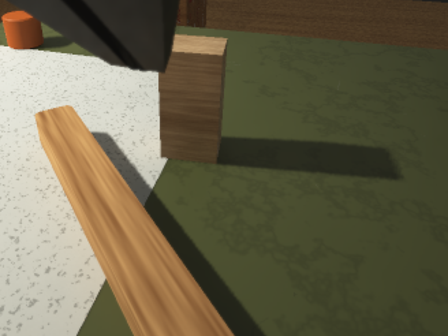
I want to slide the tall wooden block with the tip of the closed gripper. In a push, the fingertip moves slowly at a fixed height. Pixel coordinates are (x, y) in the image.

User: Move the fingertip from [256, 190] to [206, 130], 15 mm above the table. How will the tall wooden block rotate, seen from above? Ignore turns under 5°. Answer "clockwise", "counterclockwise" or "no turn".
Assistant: counterclockwise
